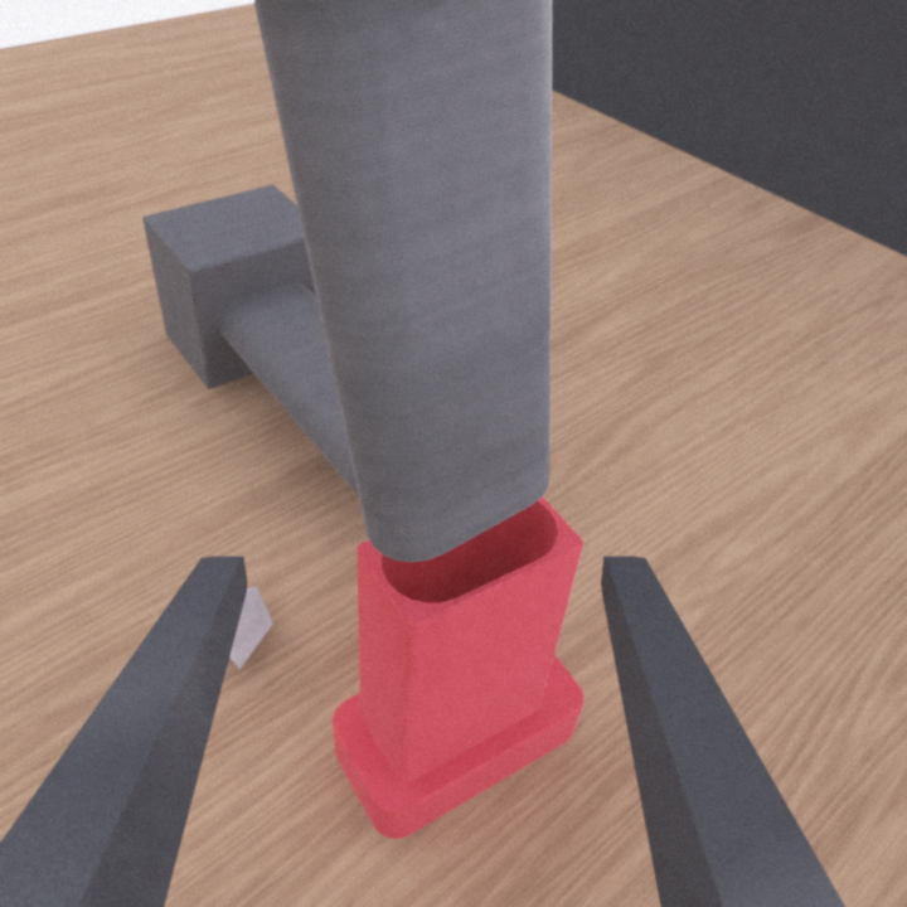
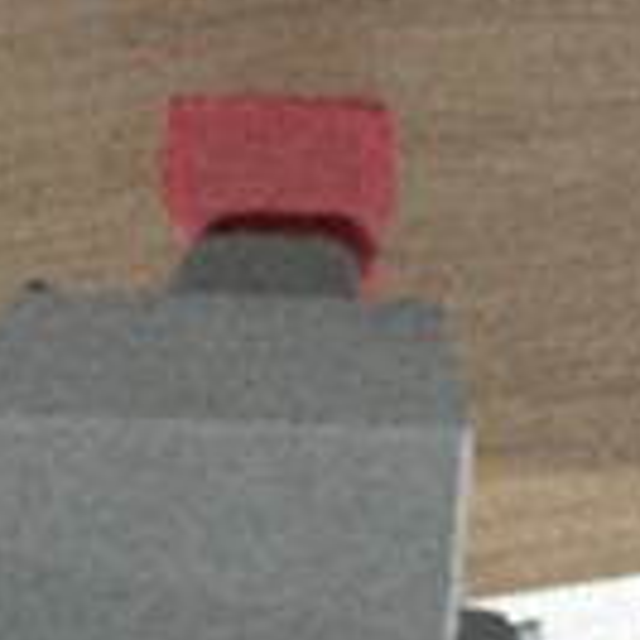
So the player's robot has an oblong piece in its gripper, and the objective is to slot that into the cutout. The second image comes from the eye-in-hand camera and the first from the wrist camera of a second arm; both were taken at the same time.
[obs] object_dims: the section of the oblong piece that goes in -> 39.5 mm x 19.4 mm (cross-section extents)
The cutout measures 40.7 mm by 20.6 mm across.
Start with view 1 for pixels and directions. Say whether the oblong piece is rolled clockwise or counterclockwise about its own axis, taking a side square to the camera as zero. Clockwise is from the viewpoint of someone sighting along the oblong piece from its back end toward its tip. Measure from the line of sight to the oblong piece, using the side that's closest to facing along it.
Counterclockwise
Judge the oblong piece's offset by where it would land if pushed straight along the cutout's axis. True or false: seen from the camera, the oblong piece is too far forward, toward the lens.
True
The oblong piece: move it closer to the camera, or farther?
Farther
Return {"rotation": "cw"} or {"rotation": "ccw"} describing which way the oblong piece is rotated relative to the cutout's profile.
{"rotation": "ccw"}
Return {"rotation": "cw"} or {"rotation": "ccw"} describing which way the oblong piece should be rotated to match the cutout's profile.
{"rotation": "cw"}
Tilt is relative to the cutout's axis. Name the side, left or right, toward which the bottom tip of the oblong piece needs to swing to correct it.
left
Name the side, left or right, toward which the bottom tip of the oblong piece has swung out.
right
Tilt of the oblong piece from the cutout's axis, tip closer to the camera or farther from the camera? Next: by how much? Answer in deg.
1° closer
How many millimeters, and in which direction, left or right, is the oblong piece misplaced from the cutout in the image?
3.5 mm, left
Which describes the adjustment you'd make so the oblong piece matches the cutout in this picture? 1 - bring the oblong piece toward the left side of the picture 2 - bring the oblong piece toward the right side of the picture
2
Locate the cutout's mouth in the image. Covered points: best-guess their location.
(471, 544)
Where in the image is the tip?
(459, 500)
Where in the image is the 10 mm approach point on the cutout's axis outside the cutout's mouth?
(475, 512)
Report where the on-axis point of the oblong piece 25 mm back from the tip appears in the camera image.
(449, 401)
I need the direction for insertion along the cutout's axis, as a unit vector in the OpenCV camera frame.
[-0.07, 0.72, 0.69]
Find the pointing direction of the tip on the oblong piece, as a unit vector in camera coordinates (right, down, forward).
[0.07, 0.73, 0.68]
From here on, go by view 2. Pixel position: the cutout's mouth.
(284, 254)
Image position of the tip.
(268, 280)
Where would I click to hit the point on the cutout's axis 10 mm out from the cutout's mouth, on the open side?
(287, 270)
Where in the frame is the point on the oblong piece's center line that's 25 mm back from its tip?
(261, 316)
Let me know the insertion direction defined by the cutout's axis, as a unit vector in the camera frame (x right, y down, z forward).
[-0.03, -0.49, 0.87]
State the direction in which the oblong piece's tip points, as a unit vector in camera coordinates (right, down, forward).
[0.07, -0.41, 0.91]
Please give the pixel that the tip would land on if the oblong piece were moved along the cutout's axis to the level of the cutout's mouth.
(264, 254)
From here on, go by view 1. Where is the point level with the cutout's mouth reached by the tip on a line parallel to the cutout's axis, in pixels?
(454, 552)
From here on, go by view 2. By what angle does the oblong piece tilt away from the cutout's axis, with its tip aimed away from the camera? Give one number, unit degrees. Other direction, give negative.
6
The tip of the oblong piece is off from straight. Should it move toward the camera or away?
toward
